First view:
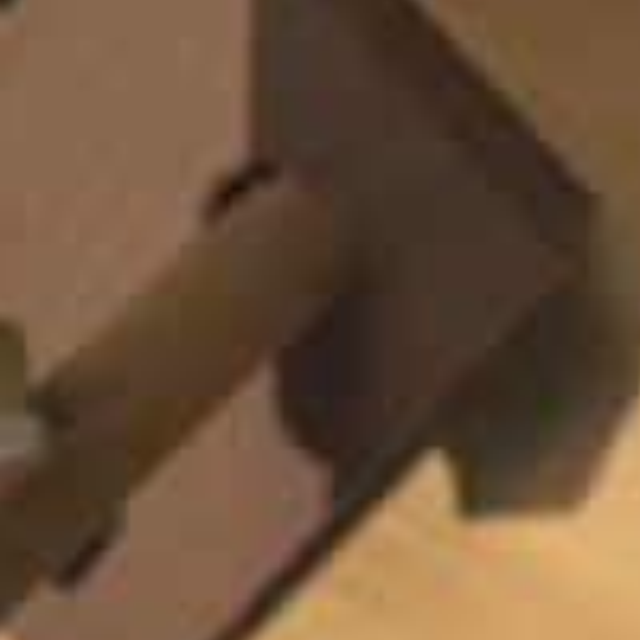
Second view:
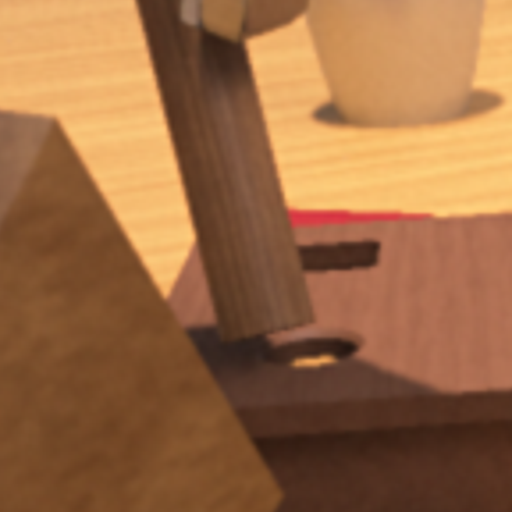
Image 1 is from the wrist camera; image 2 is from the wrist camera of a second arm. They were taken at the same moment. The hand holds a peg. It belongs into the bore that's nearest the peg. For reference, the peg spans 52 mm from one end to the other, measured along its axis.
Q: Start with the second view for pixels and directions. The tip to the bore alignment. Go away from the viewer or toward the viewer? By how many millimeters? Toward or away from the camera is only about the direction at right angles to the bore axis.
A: Away, 4.3 mm
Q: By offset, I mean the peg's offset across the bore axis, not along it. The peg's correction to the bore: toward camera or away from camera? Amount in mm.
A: Away from camera, 4.3 mm.
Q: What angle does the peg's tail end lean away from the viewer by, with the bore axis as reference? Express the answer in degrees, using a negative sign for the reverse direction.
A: 20
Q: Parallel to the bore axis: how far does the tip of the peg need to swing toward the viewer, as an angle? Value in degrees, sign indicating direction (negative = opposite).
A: -20
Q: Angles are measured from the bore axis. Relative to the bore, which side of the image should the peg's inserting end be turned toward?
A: Left
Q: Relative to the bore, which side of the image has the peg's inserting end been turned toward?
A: Right
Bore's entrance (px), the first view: (256, 239)
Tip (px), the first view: (296, 240)
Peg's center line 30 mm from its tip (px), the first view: (42, 479)
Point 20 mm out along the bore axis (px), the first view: (98, 298)
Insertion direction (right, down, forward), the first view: [0.61, -0.38, 0.70]
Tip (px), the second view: (269, 333)
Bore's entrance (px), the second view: (310, 346)
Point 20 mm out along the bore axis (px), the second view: (291, 167)
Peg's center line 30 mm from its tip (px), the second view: (199, 57)
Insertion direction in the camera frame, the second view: [0.06, 0.93, 0.36]
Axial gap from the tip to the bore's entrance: 3.4 mm
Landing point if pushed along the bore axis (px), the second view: (273, 363)
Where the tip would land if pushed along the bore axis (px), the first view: (321, 231)
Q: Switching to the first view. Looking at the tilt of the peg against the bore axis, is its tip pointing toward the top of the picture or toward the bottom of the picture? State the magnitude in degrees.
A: Up, 17°
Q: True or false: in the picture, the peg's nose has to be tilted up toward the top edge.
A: False
